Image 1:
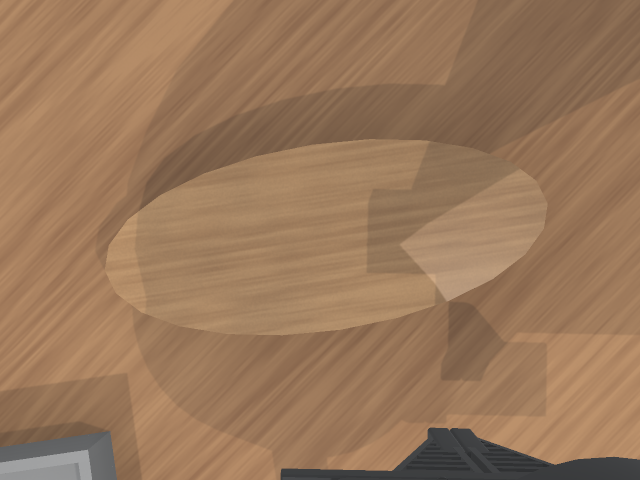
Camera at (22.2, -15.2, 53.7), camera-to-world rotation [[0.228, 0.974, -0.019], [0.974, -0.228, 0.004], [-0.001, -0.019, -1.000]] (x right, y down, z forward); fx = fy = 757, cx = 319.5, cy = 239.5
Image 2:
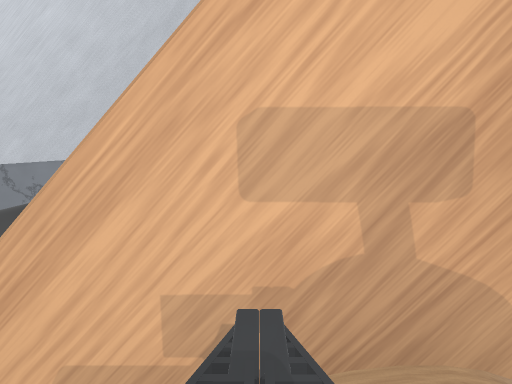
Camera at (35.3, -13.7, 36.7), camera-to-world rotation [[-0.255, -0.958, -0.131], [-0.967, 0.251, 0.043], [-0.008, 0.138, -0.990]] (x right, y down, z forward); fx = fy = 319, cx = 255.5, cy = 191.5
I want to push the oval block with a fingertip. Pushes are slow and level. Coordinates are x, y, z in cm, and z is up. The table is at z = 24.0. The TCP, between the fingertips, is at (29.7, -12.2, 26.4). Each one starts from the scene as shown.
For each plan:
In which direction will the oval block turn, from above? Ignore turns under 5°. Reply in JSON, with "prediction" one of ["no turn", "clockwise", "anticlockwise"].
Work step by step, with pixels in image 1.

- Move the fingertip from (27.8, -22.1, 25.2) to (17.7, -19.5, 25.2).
Center of mass: (326, 237)
Path: (175, 439) to (182, 163)
Looking along the push, its line passes 5.5 cm left of the center of mass.
Pushing on the left turns it clockwise.
Answer: {"prediction": "clockwise"}

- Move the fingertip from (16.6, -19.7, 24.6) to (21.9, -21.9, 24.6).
Center of mass: (326, 237)
Path: (173, 139) to (149, 284)
Looking along the push, its line passes 6.4 cm right of the center of mass.
Pushing on the right turns it counterclockwise.
Answer: {"prediction": "anticlockwise"}
